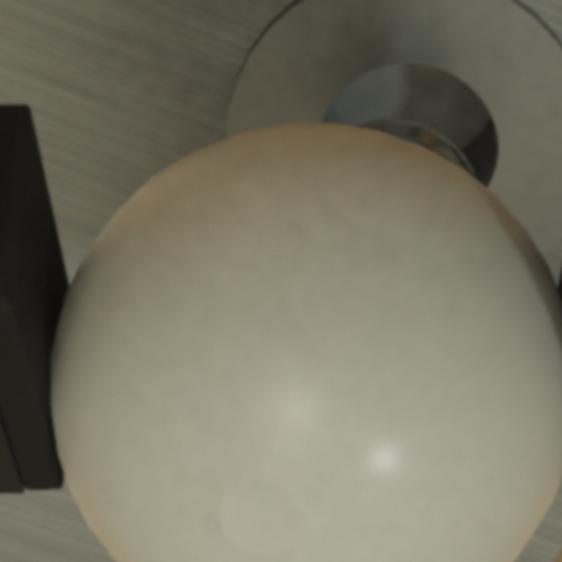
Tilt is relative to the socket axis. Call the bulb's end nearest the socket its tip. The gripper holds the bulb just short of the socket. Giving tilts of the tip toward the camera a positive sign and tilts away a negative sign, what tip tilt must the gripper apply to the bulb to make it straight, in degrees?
+4°

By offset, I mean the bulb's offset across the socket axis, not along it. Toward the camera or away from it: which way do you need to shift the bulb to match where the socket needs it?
Away

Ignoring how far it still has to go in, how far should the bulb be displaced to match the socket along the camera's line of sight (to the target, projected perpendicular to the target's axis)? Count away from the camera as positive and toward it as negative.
+0.8 mm

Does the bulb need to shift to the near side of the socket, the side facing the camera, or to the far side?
far

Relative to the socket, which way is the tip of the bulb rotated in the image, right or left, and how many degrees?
Right, 6 degrees
